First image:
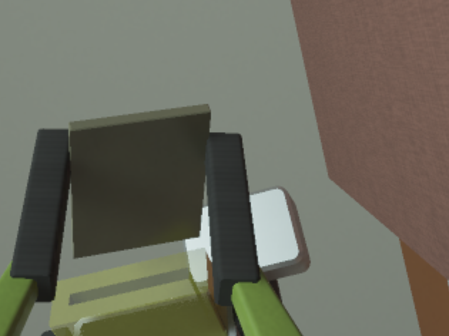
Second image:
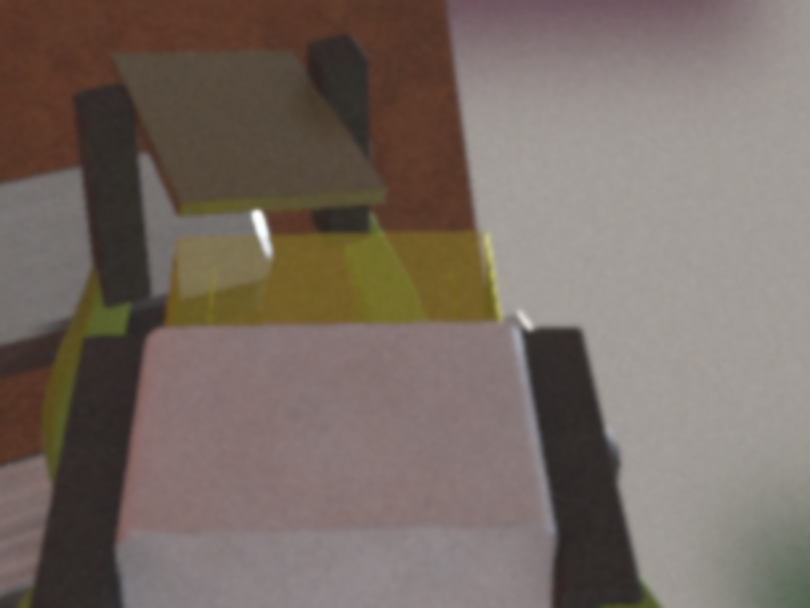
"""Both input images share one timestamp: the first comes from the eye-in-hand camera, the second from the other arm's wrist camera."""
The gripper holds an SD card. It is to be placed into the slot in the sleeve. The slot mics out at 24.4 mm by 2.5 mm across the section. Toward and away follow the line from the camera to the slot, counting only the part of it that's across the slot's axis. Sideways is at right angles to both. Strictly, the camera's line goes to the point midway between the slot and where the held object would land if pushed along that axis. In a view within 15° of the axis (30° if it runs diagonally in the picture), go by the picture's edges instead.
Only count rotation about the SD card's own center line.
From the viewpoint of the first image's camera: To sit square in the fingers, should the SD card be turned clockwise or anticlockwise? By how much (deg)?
12° clockwise
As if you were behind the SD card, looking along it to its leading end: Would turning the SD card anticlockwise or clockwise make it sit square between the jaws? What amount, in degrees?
12° clockwise
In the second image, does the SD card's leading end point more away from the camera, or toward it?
toward
